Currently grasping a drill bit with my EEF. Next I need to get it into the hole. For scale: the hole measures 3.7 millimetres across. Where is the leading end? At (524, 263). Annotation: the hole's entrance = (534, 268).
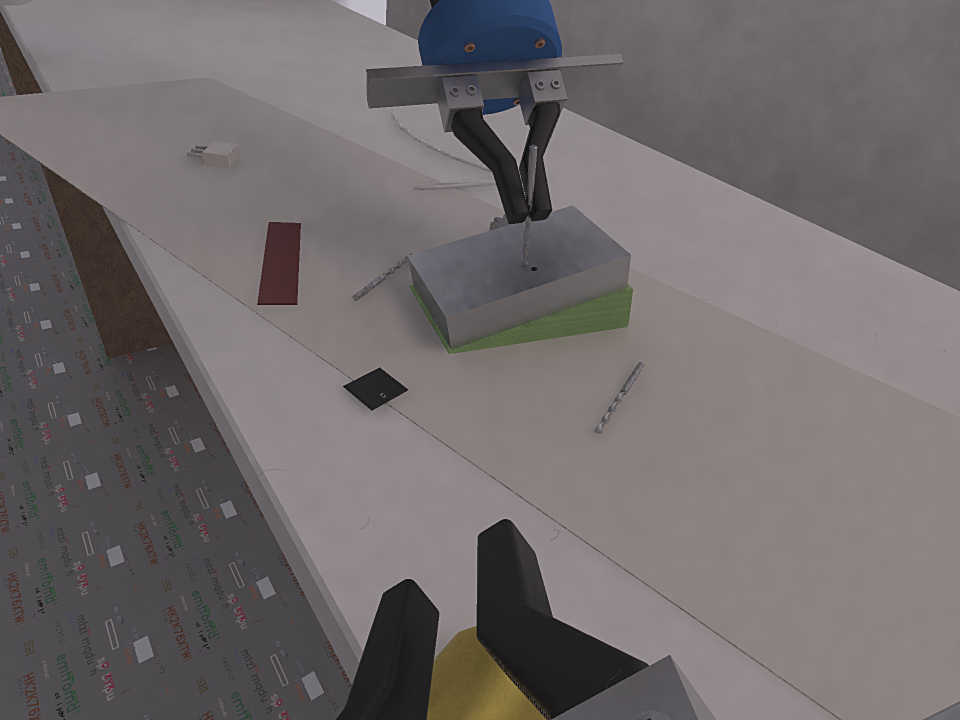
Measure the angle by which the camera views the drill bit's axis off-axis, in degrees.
56

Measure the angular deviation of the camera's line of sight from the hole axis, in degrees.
55

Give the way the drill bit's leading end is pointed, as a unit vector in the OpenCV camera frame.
[-0.02, 0.72, 0.70]

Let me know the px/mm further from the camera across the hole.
1.1

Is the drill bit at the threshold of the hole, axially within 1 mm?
Yes

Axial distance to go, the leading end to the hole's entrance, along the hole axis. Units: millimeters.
0.3 mm

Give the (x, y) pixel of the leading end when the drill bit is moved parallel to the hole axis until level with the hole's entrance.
(524, 264)

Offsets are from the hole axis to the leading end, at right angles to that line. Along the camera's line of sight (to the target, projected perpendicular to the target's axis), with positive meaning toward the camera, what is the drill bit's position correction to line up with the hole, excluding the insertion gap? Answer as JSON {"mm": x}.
{"mm": 4.5}

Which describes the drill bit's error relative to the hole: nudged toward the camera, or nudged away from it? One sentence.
It's nudged away from the camera.

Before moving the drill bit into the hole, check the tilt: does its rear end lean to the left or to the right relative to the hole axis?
Right

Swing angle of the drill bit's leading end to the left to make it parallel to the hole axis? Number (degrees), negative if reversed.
-6

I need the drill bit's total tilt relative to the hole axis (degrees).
6
